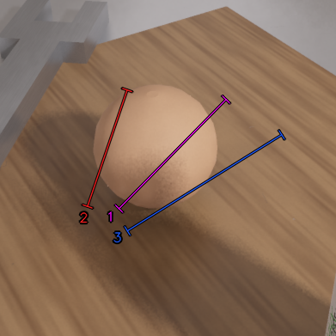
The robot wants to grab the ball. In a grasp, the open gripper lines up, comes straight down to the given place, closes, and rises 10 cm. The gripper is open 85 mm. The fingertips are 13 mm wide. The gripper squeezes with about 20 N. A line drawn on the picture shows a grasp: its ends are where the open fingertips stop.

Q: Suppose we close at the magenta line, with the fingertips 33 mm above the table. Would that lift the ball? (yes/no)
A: yes
